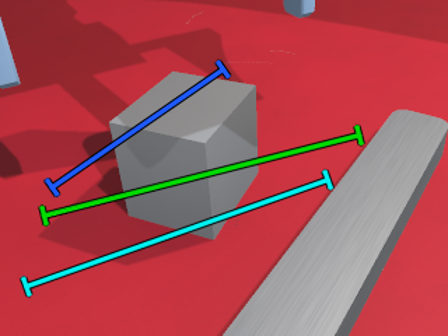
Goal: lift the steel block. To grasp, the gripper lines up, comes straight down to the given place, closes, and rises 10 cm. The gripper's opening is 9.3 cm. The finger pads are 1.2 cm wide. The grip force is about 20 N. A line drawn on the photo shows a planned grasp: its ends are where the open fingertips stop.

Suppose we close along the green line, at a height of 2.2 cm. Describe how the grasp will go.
It slips out as the fingers close.
